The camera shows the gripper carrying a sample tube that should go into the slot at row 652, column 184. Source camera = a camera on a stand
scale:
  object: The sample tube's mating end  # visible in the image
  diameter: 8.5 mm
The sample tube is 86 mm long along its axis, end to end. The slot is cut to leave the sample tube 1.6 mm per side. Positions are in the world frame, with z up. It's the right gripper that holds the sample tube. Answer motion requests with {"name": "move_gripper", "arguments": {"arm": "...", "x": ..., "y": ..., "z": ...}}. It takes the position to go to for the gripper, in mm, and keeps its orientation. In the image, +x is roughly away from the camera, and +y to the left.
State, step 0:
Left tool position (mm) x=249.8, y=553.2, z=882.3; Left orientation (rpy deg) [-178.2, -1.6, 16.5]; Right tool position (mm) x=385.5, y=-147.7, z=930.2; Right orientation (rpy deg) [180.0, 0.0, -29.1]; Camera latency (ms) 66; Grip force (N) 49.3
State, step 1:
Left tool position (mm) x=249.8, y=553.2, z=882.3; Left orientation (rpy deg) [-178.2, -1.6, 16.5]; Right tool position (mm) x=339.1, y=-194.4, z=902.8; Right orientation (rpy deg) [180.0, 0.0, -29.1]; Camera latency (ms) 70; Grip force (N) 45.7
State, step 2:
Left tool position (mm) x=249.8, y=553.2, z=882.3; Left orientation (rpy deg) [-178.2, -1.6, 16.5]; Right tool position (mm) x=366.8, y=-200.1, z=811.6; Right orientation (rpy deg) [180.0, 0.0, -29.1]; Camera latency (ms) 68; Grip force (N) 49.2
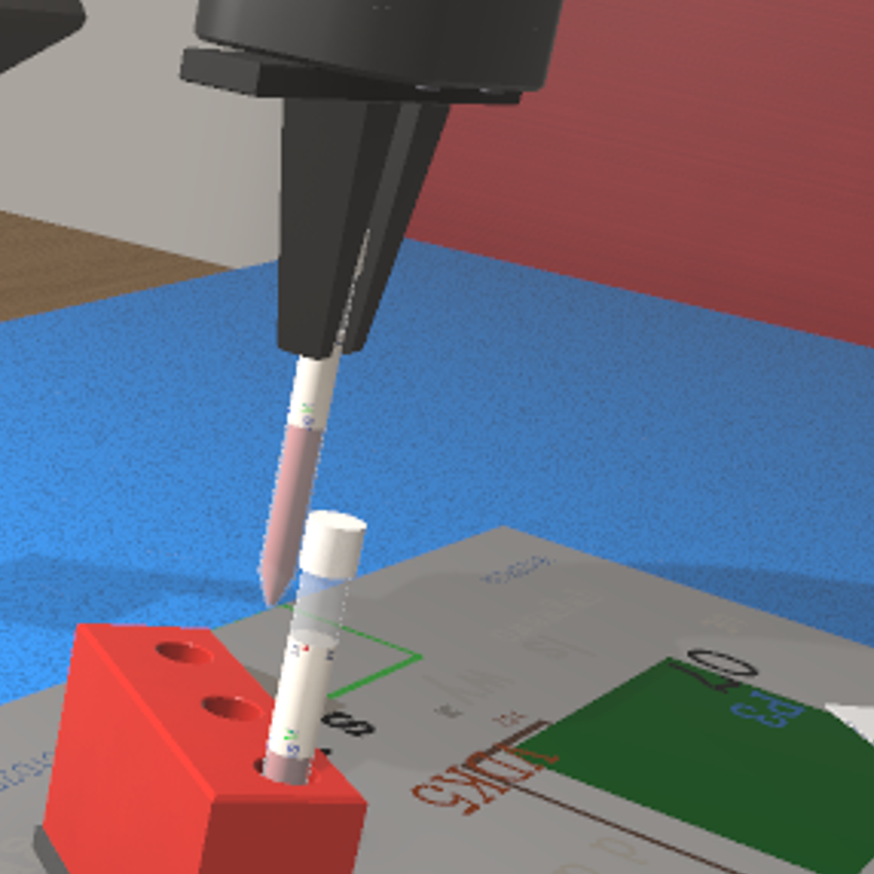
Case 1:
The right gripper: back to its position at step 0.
{"name": "move_gripper", "arguments": {"arm": "right", "x": 385.5, "y": -147.7, "z": 930.2}}
